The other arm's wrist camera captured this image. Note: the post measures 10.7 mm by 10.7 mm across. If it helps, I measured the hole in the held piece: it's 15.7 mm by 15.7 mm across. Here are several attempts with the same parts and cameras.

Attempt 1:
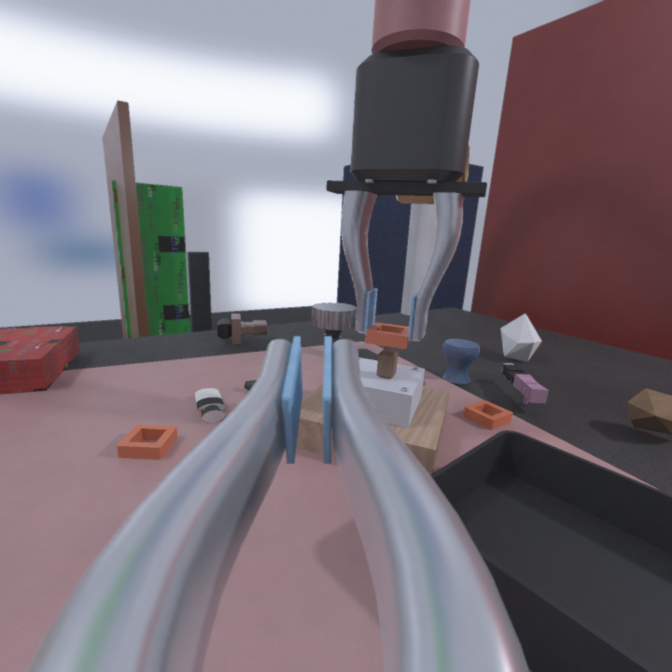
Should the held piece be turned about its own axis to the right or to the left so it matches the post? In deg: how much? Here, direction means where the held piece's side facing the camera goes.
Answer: 0 deg

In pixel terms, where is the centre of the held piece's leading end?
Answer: x=389, y=341

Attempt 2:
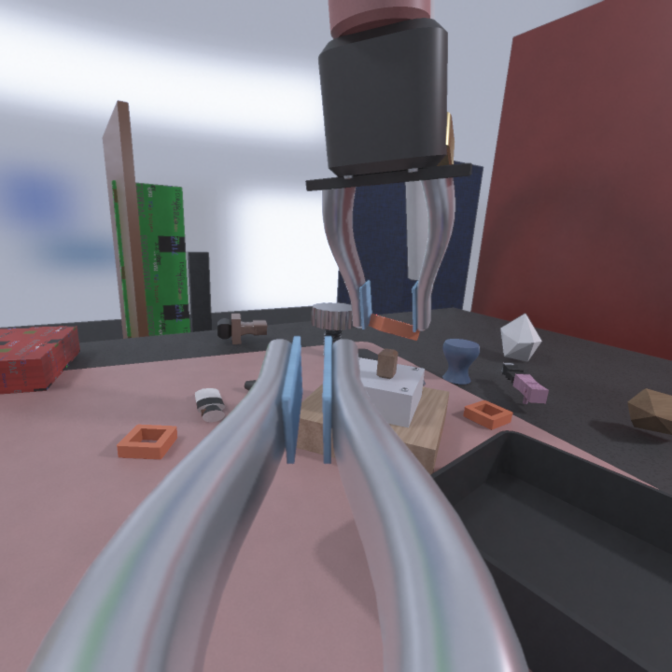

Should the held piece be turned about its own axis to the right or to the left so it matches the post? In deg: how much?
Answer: left, 32 deg

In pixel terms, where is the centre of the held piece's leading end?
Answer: x=391, y=332

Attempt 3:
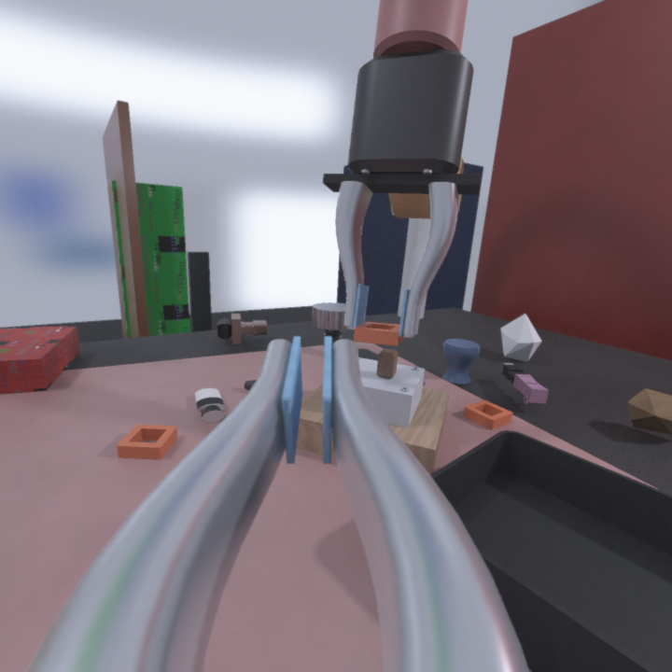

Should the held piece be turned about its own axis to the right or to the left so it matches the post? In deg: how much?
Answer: 0 deg

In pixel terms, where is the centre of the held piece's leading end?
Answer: x=380, y=339

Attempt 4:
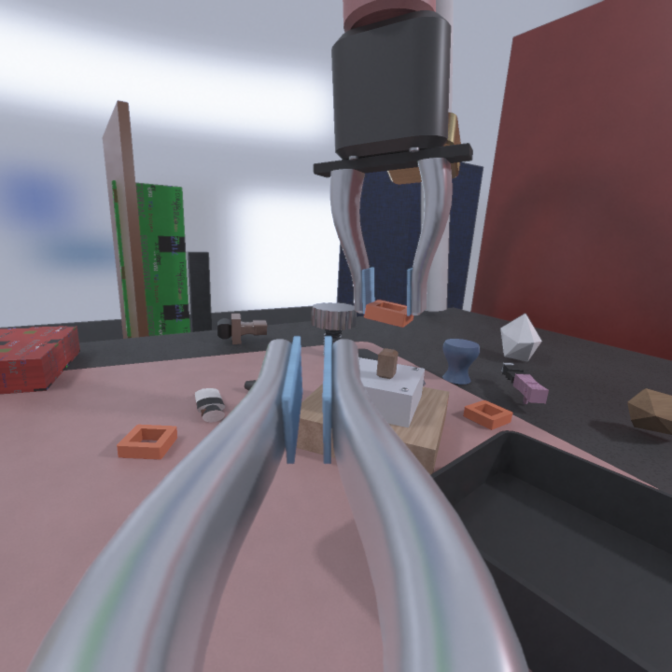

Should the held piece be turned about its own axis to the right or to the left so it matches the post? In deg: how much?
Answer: right, 3 deg

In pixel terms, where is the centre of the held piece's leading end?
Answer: x=388, y=319

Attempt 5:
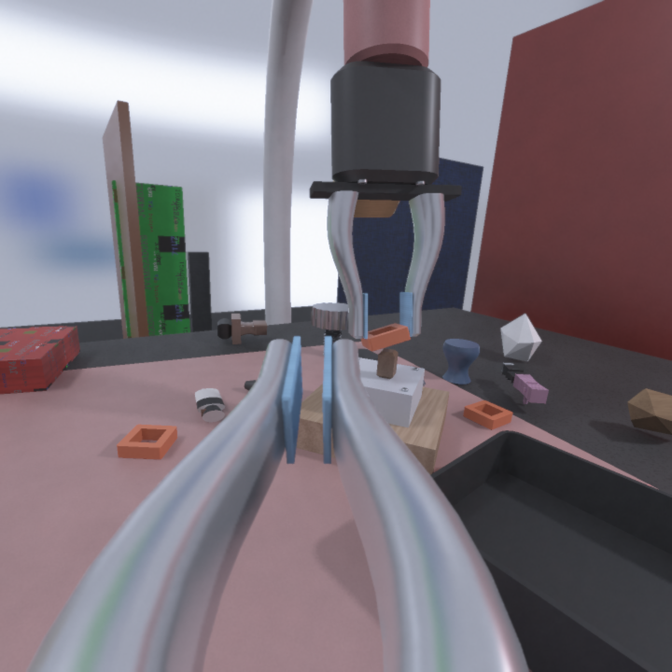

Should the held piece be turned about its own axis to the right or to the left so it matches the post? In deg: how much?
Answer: left, 31 deg

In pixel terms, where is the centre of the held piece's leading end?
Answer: x=385, y=342

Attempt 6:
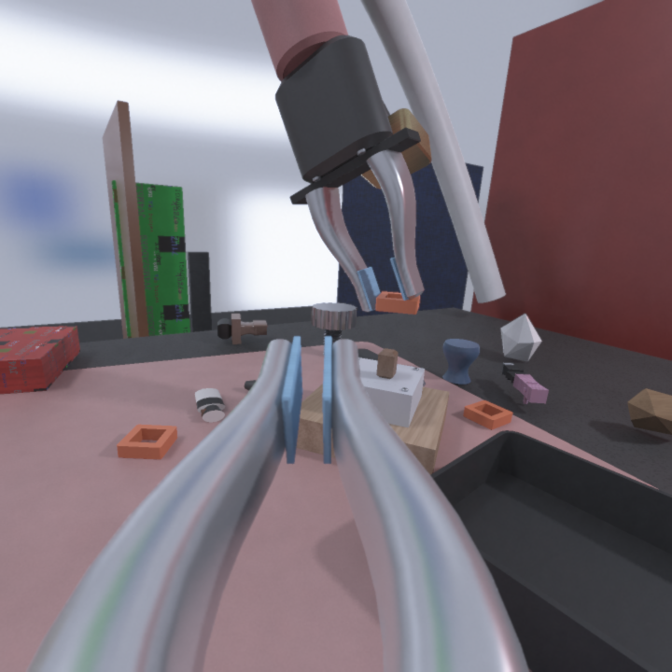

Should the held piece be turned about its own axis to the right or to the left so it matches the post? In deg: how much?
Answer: left, 5 deg

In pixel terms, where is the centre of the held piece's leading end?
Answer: x=397, y=308

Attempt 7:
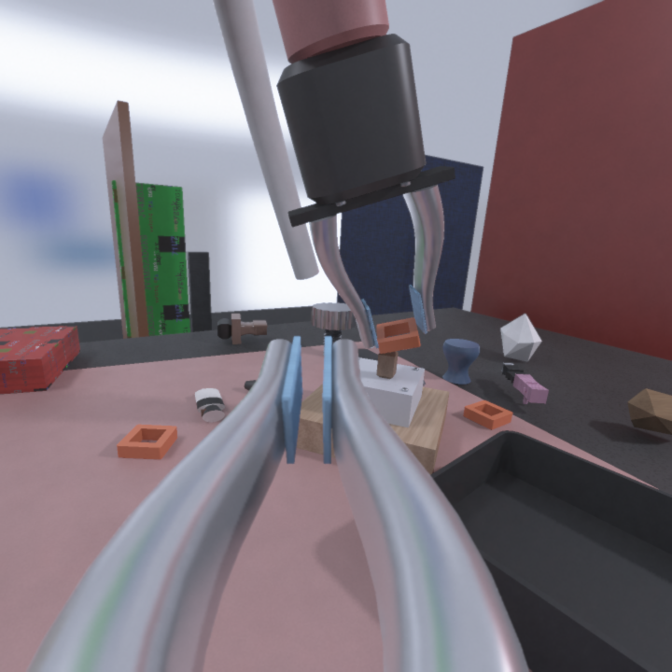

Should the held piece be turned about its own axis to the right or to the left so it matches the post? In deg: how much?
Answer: left, 15 deg

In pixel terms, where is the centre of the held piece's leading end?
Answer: x=398, y=340

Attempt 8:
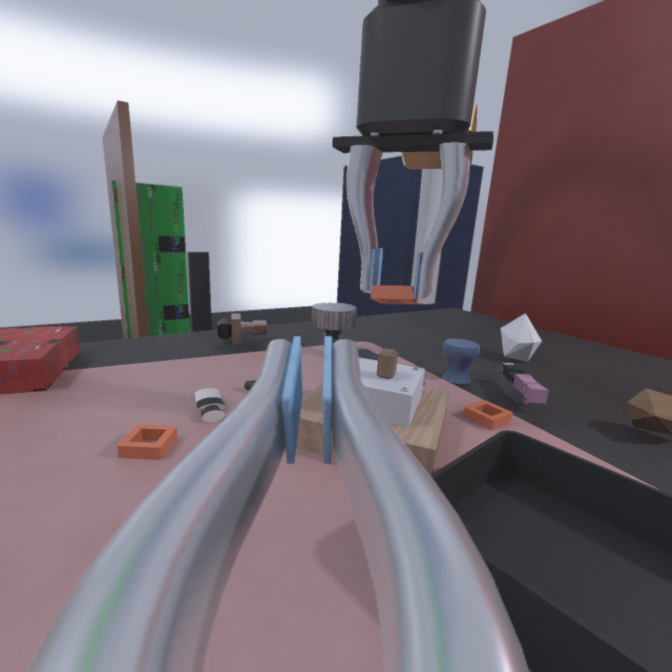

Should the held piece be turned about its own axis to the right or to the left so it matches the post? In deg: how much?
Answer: right, 2 deg

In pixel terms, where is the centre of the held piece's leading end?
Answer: x=395, y=301
